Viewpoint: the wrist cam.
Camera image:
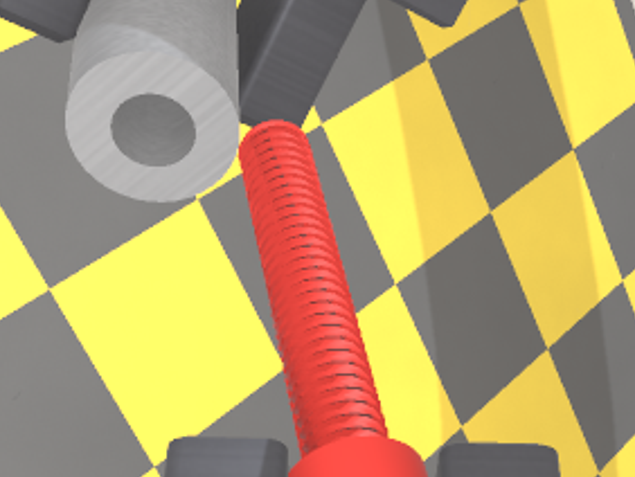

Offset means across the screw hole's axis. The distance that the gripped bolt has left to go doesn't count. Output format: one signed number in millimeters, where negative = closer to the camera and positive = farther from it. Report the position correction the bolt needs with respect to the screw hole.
3
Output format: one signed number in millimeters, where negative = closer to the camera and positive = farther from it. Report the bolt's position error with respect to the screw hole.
-3
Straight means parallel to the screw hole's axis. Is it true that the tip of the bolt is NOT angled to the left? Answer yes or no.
no
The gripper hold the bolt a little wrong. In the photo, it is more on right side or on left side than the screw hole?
Right side
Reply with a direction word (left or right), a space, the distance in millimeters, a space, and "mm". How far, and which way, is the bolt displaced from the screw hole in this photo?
right 16 mm
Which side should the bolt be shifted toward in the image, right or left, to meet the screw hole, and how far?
Left, 16 mm
